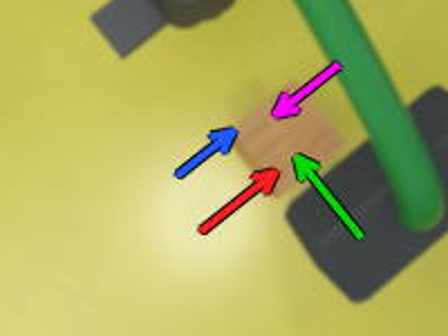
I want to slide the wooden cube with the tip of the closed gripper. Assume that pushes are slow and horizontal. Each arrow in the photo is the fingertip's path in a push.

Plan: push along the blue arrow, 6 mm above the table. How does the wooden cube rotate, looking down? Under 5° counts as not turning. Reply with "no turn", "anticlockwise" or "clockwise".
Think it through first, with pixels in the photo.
The push goes from (179, 174) to (232, 132).
In the photo, it goes mostly right.
The center of mass is at (283, 140). Projected to the push's height, it's at (280, 143).
The push's line passes above the center of mass.
Pushing right, above the center of mass, turns it clockwise.
Answer: clockwise
